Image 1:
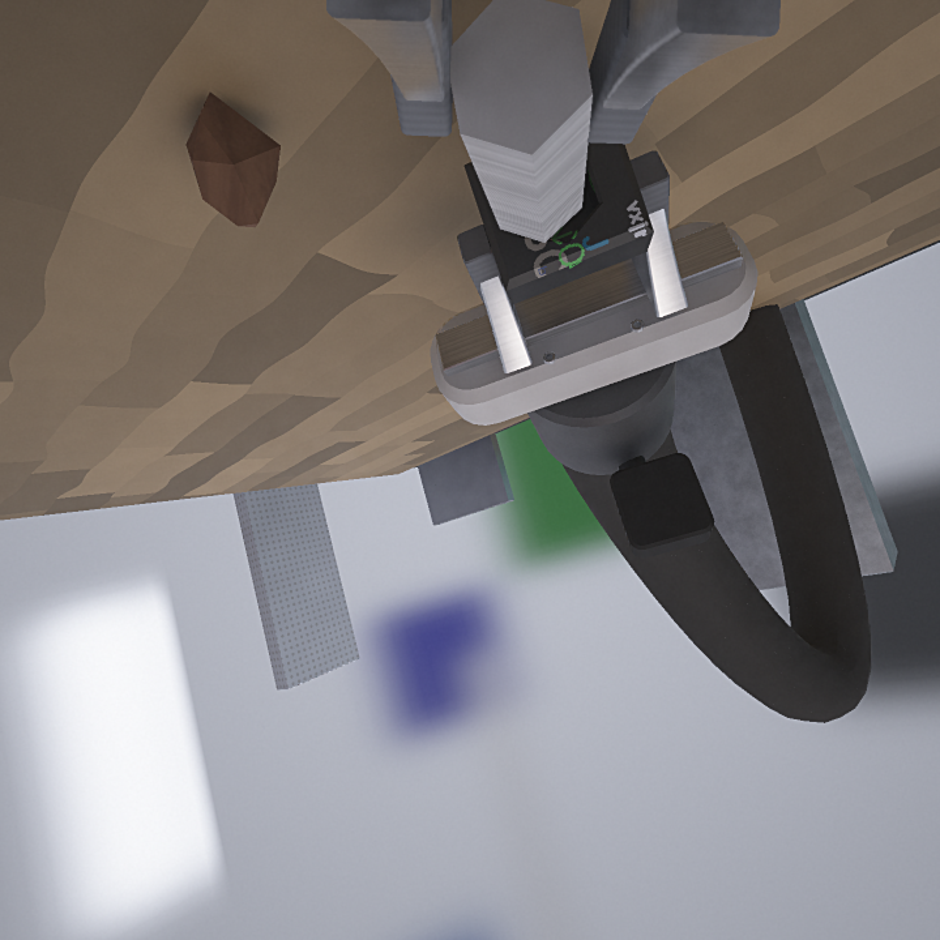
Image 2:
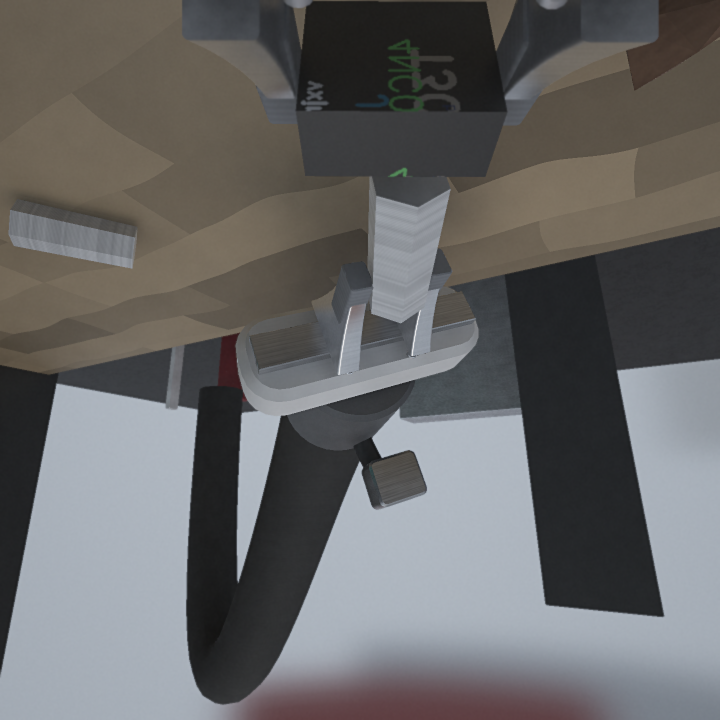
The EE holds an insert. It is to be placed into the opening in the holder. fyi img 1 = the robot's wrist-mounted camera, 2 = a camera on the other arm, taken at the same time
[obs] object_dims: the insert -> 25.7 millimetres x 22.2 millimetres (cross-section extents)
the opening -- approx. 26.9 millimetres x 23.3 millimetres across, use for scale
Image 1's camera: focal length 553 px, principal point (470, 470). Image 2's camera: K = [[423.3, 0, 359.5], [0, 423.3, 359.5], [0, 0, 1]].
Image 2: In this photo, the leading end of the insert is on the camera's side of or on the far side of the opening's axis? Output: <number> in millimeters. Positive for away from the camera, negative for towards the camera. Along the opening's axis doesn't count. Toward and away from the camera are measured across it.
-2.8
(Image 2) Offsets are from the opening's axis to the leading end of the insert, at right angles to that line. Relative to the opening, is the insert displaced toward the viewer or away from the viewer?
Toward the viewer
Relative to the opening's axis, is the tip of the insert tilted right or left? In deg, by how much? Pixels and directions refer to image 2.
left, 1°
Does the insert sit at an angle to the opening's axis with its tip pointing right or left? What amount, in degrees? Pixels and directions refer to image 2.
left, 1°
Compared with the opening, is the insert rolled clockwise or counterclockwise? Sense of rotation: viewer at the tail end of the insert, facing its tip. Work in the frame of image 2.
clockwise
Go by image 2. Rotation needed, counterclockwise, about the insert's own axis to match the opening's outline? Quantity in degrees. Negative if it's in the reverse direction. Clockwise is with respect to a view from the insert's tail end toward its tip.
+8
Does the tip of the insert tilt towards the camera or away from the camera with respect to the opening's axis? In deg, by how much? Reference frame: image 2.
away, 6°
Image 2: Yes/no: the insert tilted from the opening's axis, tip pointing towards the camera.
no
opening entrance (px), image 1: (552, 196)
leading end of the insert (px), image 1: (536, 193)
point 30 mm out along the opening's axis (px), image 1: (546, 142)
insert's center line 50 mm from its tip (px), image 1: (521, 100)
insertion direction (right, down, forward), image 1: [0.20, -0.06, 0.98]
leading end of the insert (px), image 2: (409, 177)
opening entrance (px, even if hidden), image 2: (396, 128)
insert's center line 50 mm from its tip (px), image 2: (396, 284)
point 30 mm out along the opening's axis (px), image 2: (389, 208)
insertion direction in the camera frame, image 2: [0.00, -0.40, -0.92]
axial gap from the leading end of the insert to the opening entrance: 13.8 mm
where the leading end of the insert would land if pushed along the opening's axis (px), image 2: (414, 137)
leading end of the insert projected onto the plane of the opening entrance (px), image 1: (540, 214)
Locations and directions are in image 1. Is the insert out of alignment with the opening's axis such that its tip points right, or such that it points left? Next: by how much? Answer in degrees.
left, 1°
